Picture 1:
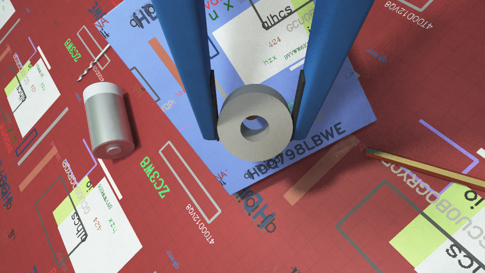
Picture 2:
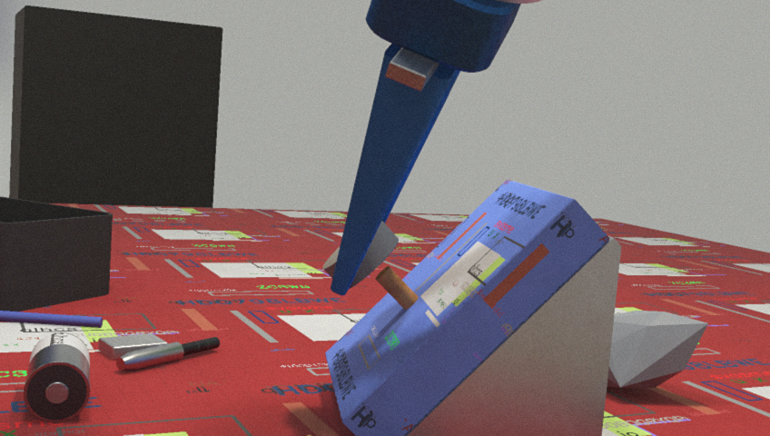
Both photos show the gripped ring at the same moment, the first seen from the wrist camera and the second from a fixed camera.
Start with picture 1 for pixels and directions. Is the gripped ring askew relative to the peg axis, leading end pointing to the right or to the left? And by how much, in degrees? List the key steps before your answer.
Leading end at (254, 117)
10 mm back along its center line: (254, 125)
If it were straight, that would be at (255, 125)
The difference has a component of 0.8 px to the left
At about 2.2 px/mm, that's 0.8 / 2.2 = 0.4 mm
Its back end leans asin(0.4 / 10) = 2° that way, so its leading end points to the right
Final answer: 2° right
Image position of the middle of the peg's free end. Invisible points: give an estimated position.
(250, 112)
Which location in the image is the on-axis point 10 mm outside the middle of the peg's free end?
(251, 120)
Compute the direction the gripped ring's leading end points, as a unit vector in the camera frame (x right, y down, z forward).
[0.04, -0.44, 0.90]
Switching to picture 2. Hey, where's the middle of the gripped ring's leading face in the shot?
(370, 264)
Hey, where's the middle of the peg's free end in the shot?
(382, 272)
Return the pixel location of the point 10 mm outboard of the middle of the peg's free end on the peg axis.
(367, 257)
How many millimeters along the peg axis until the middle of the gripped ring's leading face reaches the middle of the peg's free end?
6.7 mm
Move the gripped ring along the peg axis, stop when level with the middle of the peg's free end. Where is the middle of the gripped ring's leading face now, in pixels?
(381, 275)
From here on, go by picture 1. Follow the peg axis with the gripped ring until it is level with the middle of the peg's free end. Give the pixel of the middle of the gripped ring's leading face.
(254, 112)
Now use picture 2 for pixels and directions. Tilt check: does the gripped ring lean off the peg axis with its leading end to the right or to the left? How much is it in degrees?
1° left
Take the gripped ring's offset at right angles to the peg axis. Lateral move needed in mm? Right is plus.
1.1 mm
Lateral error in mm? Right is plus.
-1.1 mm
